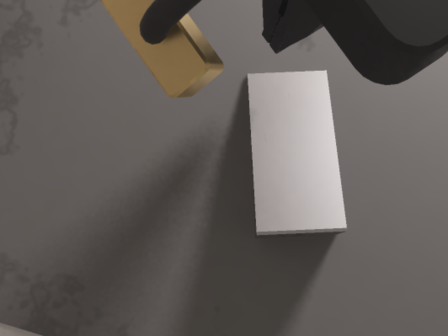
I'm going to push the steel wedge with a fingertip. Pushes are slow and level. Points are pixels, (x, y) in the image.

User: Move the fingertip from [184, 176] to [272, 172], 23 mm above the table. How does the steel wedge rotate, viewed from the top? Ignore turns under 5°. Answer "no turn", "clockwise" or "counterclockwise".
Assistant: no turn

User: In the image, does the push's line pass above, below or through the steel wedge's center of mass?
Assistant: Through it

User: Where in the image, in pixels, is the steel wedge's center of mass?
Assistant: [294, 174]

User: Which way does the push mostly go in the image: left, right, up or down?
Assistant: right
